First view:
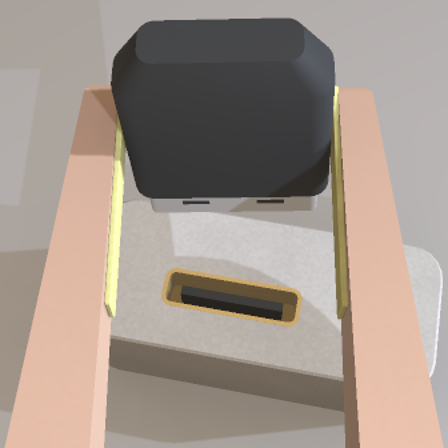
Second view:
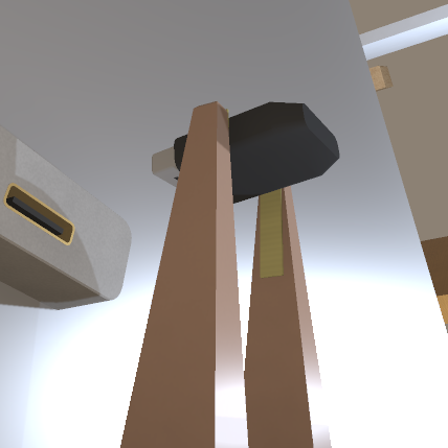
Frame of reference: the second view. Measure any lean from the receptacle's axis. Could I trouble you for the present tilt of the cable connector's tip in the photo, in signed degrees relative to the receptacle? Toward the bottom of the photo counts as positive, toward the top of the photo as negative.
+3.5°

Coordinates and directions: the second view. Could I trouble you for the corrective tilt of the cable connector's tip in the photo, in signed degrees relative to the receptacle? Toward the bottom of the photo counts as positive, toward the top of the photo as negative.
-3.5°

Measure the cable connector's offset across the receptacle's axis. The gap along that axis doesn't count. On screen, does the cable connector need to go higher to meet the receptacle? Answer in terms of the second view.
Yes

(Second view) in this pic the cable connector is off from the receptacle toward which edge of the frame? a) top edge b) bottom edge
b

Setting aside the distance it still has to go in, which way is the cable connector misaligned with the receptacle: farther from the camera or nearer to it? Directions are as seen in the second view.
Farther

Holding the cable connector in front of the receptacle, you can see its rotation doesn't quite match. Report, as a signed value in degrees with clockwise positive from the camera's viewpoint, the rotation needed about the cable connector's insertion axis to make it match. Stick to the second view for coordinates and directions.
+10.4 degrees

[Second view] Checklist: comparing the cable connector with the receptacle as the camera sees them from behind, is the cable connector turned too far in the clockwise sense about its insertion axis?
No

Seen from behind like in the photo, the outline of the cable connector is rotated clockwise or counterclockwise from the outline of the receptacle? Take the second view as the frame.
counterclockwise
